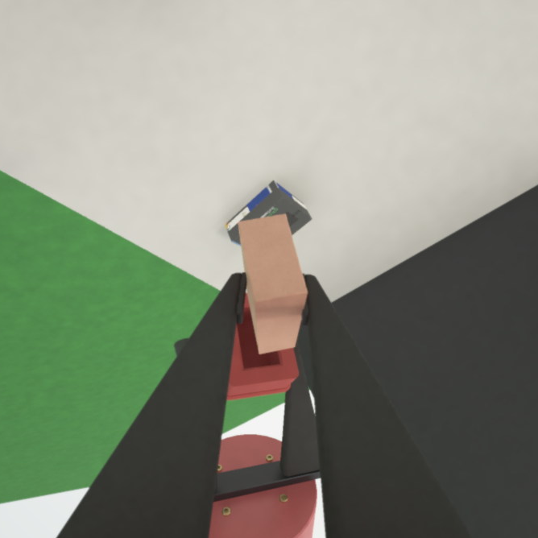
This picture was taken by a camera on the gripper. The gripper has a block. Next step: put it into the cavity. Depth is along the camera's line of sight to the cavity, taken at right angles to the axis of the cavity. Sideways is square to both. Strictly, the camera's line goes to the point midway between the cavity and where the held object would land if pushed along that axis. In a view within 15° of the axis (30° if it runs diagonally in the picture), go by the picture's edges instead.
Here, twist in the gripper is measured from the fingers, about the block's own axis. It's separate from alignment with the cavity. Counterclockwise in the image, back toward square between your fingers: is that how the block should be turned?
No
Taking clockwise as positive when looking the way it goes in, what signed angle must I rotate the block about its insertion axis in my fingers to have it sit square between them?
13.2°
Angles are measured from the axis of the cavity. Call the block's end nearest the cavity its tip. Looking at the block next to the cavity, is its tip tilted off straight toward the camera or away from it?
Its tip is tilted off away from the camera.
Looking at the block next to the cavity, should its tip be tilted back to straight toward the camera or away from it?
Its tip should be tilted back toward the camera.
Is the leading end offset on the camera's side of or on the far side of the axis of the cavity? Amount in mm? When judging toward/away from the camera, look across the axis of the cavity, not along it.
3.4 mm to the far side
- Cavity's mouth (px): (257, 334)
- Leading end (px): (270, 320)
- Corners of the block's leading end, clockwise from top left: (247, 295), (280, 288), (294, 347), (259, 354)
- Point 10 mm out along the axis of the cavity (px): (260, 326)
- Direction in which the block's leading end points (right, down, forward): [0.01, 0.43, 0.90]
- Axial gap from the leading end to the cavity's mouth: 13.5 mm
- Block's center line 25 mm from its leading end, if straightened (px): (283, 295)
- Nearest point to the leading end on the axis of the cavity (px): (262, 323)
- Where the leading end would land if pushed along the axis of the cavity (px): (264, 331)
